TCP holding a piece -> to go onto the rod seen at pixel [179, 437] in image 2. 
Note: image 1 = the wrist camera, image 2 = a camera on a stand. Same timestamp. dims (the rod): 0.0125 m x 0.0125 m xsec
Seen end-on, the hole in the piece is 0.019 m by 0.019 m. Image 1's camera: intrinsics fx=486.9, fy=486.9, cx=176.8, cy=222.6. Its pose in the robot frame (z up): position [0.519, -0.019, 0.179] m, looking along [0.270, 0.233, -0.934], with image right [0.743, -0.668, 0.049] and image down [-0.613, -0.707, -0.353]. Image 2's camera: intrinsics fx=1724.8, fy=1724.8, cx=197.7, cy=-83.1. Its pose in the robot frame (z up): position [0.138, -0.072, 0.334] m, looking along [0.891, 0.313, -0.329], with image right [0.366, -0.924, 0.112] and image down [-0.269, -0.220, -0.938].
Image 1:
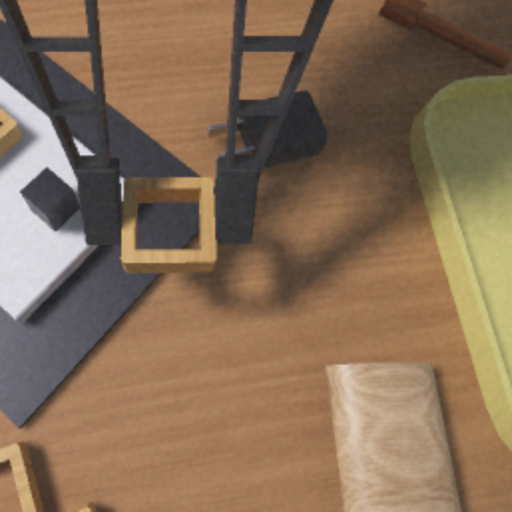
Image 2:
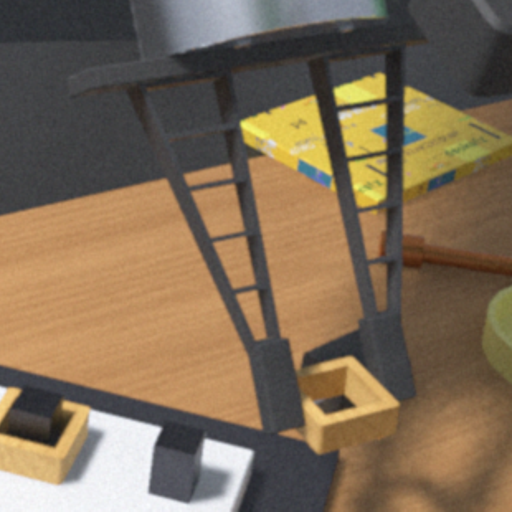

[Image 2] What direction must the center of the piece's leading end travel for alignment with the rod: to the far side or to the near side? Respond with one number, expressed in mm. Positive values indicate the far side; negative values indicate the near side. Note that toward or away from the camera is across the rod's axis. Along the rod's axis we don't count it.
-8

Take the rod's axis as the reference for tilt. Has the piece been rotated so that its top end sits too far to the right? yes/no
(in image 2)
no

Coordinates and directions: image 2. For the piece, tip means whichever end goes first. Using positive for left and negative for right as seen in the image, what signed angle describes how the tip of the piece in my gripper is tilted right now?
-3°

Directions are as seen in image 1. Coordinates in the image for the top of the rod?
(46, 190)

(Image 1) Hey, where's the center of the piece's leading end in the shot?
(168, 231)

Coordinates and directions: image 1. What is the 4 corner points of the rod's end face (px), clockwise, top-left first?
(19, 191), (46, 166), (73, 188), (45, 215)

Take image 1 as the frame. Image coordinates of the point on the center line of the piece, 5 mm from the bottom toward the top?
(168, 224)

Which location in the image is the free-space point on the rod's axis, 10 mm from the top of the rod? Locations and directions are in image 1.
(39, 176)

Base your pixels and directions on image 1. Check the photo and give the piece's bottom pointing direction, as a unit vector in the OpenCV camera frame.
[-0.01, 0.38, 0.92]

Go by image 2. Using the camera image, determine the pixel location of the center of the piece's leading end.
(334, 418)

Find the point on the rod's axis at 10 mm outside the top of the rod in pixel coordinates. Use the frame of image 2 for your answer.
(183, 408)

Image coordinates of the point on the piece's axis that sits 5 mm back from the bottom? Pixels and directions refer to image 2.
(335, 403)

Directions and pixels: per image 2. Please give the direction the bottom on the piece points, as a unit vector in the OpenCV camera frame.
[-0.06, 0.95, 0.32]

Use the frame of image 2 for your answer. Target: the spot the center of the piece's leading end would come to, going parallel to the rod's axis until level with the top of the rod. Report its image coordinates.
(329, 446)

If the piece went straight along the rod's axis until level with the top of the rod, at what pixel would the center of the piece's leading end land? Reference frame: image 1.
(167, 240)

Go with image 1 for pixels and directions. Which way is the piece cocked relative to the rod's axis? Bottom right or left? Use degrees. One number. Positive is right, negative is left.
2

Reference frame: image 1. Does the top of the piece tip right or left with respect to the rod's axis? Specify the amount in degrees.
2 degrees left
